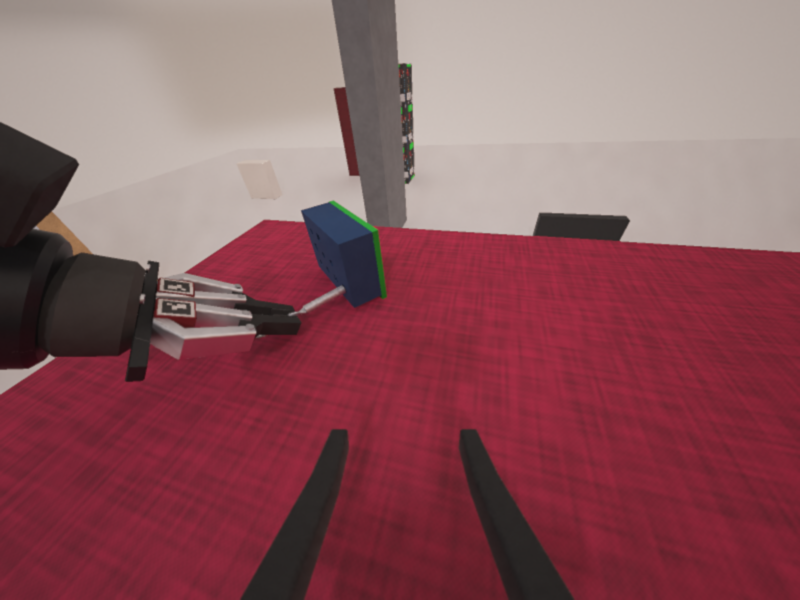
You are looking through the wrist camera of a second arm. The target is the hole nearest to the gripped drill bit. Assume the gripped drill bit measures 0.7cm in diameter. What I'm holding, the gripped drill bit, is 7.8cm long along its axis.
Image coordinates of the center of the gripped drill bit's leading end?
(344, 288)

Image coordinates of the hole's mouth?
(344, 288)

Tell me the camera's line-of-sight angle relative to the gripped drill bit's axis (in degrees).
79

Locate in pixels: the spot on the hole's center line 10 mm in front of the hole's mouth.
(333, 293)

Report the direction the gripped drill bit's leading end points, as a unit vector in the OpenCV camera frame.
[0.80, -0.49, 0.34]

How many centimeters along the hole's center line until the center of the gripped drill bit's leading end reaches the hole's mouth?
0.0 cm

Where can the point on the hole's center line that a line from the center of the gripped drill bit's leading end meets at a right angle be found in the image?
(343, 288)

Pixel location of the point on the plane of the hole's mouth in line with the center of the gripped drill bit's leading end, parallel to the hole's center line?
(344, 288)

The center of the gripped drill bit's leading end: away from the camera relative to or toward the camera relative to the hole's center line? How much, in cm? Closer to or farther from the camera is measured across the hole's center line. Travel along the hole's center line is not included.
Unclear from this view: somewhere between 1.0 cm toward and 0.6 cm away. A closer look or another angle would help.

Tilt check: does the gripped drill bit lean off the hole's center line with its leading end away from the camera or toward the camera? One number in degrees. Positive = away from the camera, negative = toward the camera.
-2

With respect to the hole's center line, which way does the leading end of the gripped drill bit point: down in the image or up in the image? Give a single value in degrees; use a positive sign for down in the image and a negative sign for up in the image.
-5

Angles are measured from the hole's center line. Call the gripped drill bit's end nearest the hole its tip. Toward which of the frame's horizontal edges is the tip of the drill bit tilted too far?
Toward the top edge
